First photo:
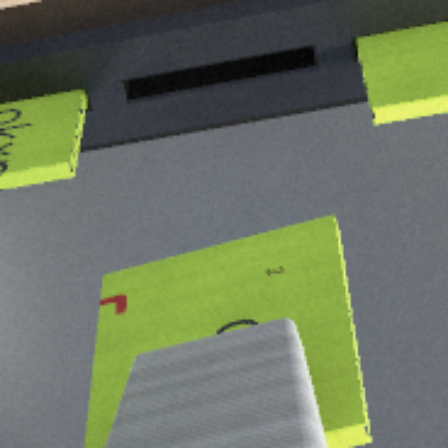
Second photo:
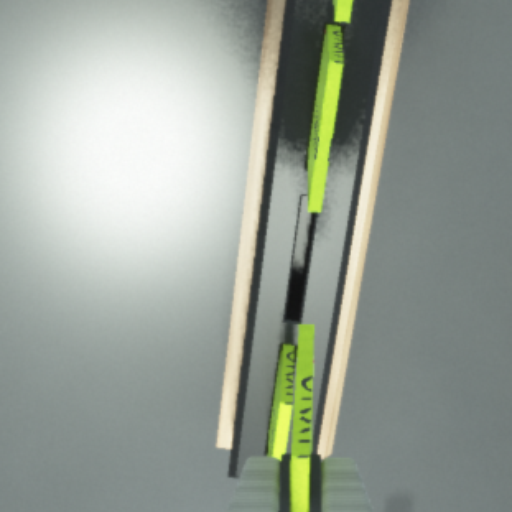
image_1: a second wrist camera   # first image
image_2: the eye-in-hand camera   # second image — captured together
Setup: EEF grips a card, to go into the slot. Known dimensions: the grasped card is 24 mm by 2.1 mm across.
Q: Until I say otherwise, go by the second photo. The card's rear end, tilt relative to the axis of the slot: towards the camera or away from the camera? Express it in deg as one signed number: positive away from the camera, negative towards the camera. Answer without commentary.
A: 0

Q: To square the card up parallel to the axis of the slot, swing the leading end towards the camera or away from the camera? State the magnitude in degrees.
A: 0°

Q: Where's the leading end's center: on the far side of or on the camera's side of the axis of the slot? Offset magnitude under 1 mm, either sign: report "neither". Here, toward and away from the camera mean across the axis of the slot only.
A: neither

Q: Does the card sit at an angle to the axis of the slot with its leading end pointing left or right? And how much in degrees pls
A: Right, 1°

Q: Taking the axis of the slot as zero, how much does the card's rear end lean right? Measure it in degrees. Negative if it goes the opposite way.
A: -1

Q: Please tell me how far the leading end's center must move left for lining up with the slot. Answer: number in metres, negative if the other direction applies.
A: 0.0011

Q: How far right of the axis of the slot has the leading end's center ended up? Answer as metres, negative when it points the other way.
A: 0.0011

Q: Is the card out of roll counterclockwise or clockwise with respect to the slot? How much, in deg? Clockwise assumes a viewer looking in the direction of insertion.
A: Counterclockwise, 7°

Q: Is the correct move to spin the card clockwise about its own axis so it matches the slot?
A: Yes
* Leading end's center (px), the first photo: (219, 252)
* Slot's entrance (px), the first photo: (218, 75)
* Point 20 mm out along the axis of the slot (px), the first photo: (219, 147)
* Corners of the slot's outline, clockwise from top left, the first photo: (122, 82), (313, 47), (315, 67), (127, 101)
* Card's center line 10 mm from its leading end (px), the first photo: (220, 310)
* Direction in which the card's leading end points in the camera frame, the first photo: [0.05, -0.60, 0.80]
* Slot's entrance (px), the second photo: (300, 261)
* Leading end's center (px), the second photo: (305, 397)
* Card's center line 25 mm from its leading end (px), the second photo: (300, 504)
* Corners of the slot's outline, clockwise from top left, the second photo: (302, 196), (317, 198), (299, 322), (284, 320)
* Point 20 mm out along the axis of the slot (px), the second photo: (299, 314)
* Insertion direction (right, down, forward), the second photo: [-0.03, -0.48, 0.87]
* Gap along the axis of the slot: 0.0449 m
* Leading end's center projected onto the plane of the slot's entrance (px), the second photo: (307, 261)
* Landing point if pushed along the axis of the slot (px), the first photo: (216, 67)
